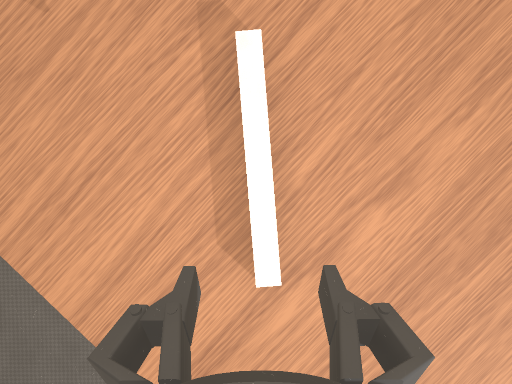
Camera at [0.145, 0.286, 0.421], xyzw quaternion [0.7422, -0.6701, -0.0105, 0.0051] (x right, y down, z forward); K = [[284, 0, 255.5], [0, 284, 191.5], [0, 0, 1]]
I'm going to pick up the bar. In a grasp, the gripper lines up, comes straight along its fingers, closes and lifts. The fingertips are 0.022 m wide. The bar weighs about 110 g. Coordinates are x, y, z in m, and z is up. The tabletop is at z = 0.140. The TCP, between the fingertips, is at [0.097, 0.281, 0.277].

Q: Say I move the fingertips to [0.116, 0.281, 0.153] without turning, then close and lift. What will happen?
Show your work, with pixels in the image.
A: Open fingertips: [227, 216] and [293, 216]
Their height above the table: 0.013 m
Way in: clear.
The fingers overlap it by 0.021 m from their tips.
Width at the pads: 0.024 m
Once gripped, the pads press on it head-on.
Weight: about 110 g
Center of mass: [258, 160]
The pads can hold that.
Answer: It's held firmly, and lifts cleanly.

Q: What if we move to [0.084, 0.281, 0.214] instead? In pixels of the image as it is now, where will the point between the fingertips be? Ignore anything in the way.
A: [257, 269]

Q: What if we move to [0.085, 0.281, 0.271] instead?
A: [256, 298]

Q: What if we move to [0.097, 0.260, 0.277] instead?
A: [299, 284]

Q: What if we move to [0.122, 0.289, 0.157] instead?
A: [252, 210]

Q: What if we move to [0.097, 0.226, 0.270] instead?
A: [361, 286]

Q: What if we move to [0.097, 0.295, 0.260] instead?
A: [233, 267]

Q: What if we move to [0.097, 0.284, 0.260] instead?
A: [254, 269]

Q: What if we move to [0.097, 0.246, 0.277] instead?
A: [326, 286]
